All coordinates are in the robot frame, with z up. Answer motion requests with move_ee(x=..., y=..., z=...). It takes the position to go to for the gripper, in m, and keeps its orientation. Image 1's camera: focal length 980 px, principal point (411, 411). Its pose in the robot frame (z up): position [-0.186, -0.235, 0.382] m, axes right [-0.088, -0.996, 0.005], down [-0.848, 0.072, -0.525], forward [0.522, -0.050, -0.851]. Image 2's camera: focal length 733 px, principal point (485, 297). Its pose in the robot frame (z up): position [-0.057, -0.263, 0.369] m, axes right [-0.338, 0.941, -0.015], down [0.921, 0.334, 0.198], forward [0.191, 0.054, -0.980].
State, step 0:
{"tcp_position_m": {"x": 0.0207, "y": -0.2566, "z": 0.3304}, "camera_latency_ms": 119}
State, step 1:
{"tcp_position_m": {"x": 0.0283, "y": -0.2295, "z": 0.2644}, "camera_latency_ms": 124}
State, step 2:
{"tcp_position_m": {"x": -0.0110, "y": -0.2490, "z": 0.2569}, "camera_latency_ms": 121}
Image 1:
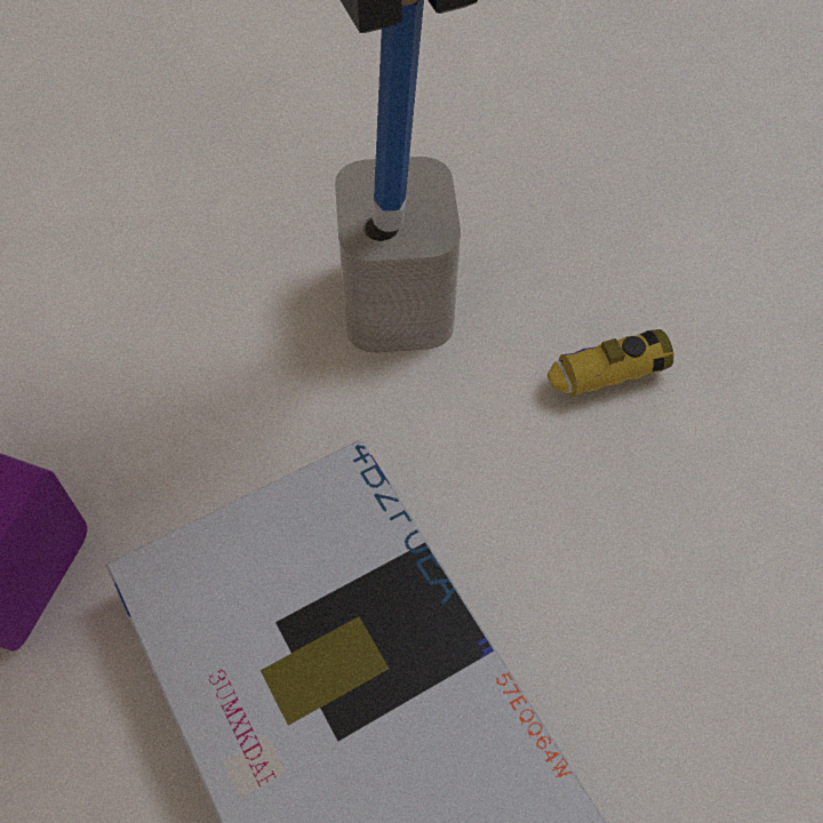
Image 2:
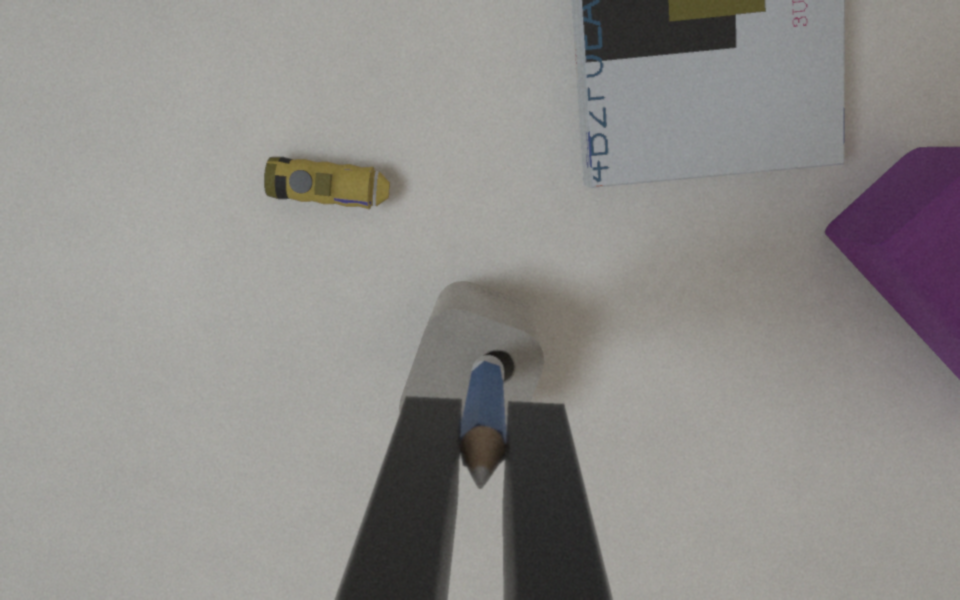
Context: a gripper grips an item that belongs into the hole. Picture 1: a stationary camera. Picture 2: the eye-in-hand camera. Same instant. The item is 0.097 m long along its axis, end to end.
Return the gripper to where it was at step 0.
move_ee(x=0.0207, y=-0.2566, z=0.3304)
